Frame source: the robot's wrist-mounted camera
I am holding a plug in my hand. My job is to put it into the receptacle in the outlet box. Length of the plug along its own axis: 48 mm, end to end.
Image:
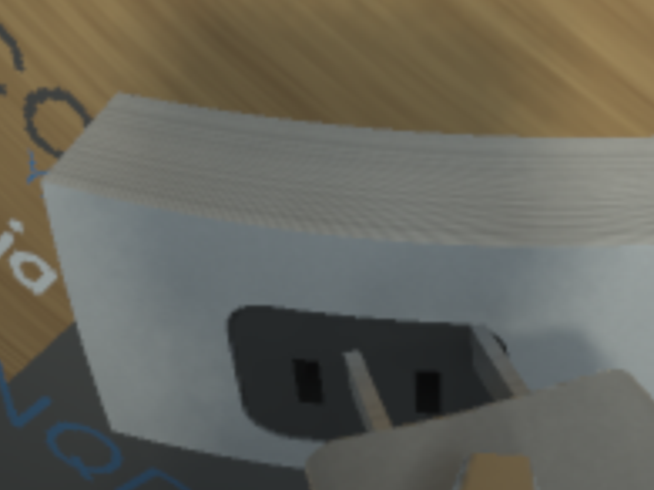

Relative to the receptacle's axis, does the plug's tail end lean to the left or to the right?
Right
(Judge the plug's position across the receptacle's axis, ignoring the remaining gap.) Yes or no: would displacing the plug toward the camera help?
No
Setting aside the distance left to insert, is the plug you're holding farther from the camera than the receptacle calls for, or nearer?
Nearer
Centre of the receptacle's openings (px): (367, 388)
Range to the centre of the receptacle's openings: 9.7 cm
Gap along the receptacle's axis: 2.5 mm
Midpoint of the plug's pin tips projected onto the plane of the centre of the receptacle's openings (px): (418, 341)
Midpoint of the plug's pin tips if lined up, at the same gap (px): (365, 405)
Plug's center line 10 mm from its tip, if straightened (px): (413, 430)
